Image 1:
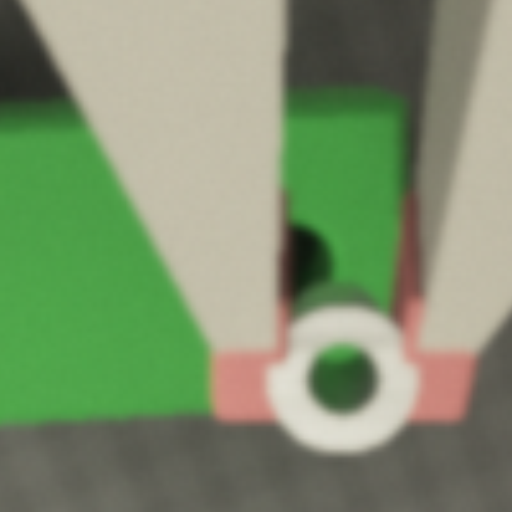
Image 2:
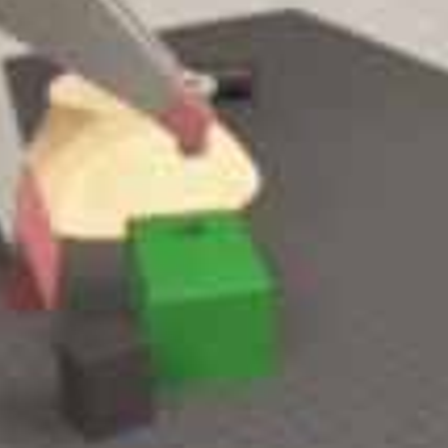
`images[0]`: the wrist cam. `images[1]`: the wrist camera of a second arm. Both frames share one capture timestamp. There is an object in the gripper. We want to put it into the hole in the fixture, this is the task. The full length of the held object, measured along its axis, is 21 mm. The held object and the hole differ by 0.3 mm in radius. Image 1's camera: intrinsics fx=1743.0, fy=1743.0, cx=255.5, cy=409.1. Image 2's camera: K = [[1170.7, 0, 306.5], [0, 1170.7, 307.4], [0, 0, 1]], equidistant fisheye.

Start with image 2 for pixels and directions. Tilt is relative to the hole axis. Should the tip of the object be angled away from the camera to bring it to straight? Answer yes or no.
no
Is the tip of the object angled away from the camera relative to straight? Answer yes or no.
yes
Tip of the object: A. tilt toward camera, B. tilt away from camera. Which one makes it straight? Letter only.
A
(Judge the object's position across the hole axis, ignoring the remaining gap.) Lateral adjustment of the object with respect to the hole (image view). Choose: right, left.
Left
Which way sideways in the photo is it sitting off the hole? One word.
right
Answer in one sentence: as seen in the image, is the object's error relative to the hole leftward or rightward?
Its error is rightward.
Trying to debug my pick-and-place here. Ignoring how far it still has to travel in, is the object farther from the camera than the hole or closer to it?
Farther
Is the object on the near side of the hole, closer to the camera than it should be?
No
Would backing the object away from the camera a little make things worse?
Yes
